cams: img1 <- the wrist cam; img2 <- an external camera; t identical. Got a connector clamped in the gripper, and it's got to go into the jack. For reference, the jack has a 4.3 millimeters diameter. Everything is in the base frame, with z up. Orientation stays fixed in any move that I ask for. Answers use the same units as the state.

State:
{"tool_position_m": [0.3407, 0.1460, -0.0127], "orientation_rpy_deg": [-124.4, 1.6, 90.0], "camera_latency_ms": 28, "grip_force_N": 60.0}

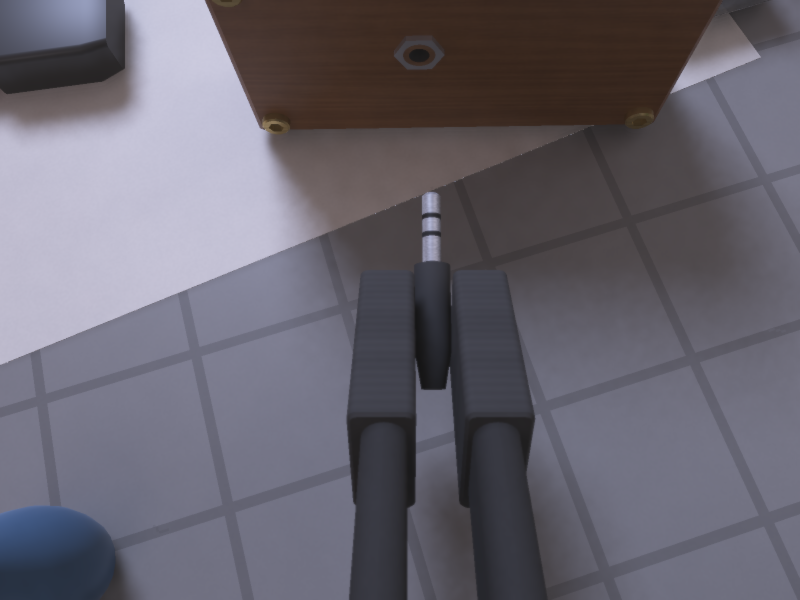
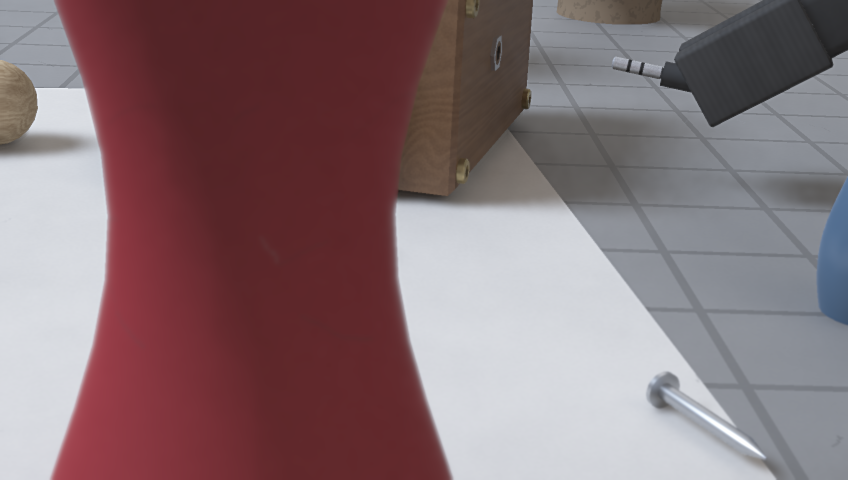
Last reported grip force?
60.0 N
